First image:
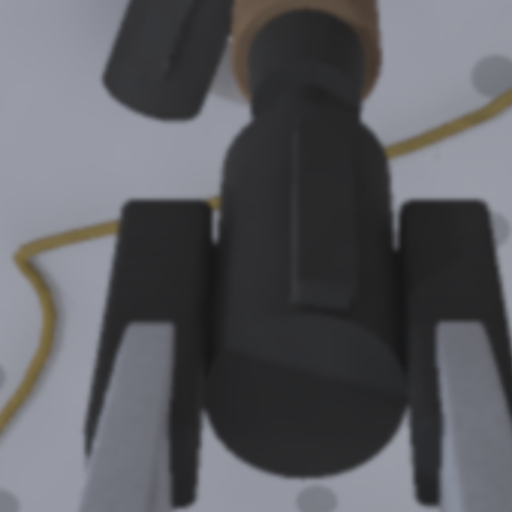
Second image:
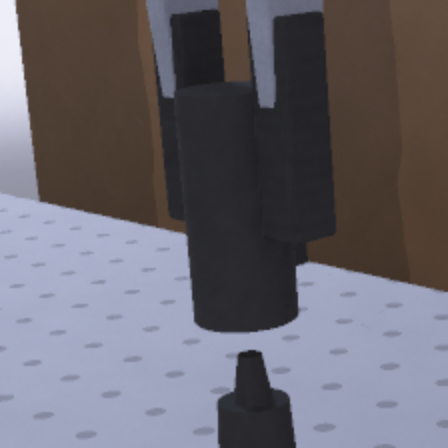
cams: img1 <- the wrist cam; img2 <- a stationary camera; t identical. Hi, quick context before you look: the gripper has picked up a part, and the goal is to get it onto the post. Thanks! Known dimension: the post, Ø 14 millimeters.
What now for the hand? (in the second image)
It's lined up and straight, so slide it straight on.
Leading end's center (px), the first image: (306, 176)
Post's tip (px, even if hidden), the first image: (306, 146)
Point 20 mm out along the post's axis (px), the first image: (306, 244)
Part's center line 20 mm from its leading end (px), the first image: (306, 280)
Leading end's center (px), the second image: (246, 318)
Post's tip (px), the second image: (249, 354)
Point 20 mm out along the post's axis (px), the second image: (240, 240)
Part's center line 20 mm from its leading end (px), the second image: (237, 202)
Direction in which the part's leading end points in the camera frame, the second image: [0.08, 0.96, 0.28]
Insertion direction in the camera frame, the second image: [0.08, 0.96, 0.28]
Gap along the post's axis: 6.5 mm
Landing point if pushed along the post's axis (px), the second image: (249, 354)
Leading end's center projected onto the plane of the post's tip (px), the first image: (306, 146)
